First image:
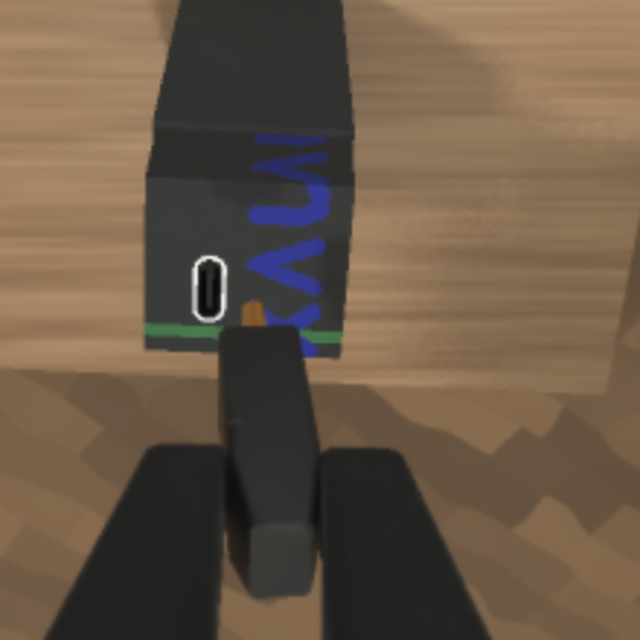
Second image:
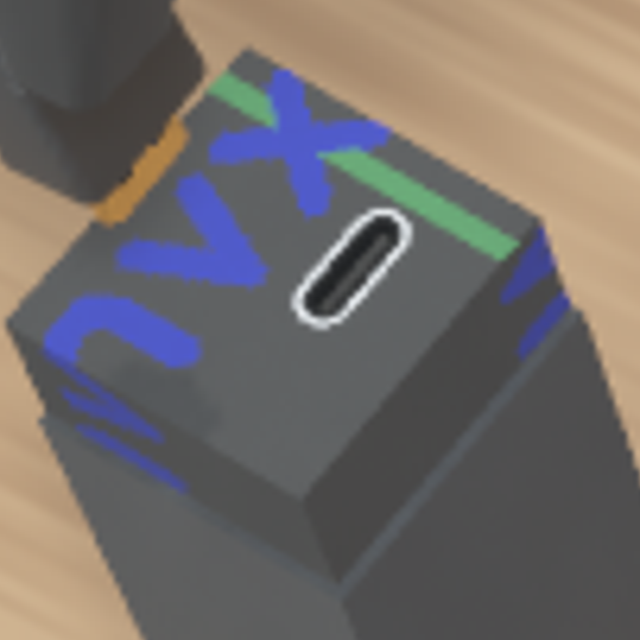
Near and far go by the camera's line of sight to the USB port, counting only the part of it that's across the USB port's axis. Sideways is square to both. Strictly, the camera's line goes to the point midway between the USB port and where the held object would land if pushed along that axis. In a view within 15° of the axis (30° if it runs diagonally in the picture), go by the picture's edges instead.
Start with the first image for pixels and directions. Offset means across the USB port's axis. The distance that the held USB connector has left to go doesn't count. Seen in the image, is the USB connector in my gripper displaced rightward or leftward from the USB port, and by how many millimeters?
Rightward, 5.4 mm
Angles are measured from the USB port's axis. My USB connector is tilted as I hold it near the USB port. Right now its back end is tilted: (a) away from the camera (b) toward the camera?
b
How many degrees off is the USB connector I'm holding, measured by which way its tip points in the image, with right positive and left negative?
-6°
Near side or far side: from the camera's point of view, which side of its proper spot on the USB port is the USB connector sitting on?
Near side
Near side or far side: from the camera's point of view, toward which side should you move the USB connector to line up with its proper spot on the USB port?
Far side
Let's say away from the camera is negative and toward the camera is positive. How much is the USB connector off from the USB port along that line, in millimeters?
+8.7 mm
